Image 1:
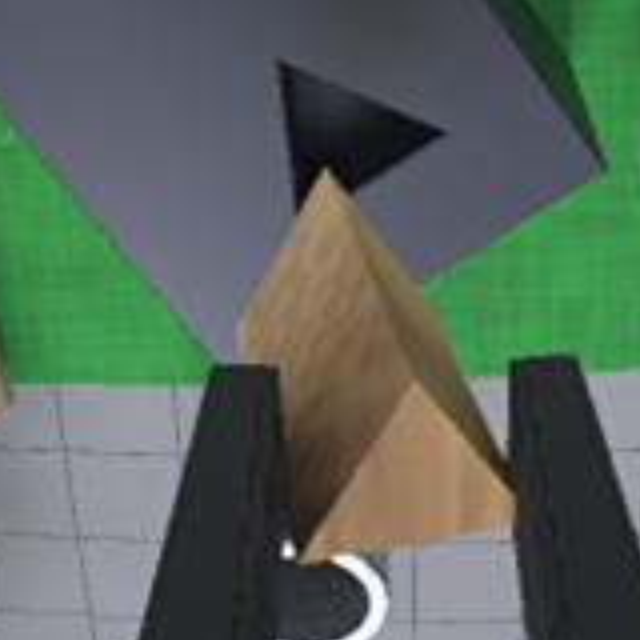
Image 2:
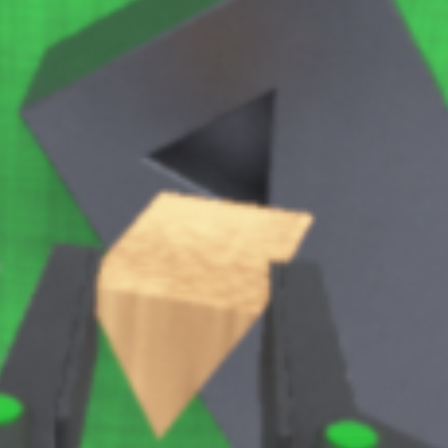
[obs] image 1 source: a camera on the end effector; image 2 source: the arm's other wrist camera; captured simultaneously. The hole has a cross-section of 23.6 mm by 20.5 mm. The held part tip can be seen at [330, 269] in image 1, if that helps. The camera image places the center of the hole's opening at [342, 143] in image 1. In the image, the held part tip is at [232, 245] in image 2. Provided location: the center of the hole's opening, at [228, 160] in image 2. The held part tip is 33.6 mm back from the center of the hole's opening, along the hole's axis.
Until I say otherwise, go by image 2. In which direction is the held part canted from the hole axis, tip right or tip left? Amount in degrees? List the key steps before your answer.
Tip at [232, 245]
30 mm back along its center line: [180, 324]
If it were straight, that would be at [232, 341]
The difference has a component of 52.4 px left
At about 8.07 px/mm, that's 52.4 / 8.07 = 6.5 mm
Its back end leans asin(6.5 / 30) = 13° that way, so its tip points right
Answer: right, 13°
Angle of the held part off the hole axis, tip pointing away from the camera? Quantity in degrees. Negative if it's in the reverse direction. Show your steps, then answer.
Tip at [232, 245]
30 mm back along its center line: [180, 324]
If it were straight, that would be at [232, 341]
The difference has a component of 14.3 px toward the camera
At about 7.13 px/mm, that's 14.3 / 7.13 = 2.0 mm
Its back end leans asin(2.0 / 30) = 4° that way, so its tip points away from the camera
Answer: +4
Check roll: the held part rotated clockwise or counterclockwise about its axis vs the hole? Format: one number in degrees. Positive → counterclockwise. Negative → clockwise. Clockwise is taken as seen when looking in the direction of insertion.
-33
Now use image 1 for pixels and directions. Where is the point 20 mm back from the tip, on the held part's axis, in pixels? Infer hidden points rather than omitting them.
[372, 378]
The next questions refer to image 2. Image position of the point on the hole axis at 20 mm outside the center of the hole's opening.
[228, 205]
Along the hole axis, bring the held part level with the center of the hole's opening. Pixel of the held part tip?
[232, 164]
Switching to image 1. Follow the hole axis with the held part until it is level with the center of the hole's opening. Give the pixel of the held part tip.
[336, 138]
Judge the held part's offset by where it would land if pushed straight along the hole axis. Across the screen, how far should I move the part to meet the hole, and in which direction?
0.8 mm to the right
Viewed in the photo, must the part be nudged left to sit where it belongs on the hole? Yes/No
No
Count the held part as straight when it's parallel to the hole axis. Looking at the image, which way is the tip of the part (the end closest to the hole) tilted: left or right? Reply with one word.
left
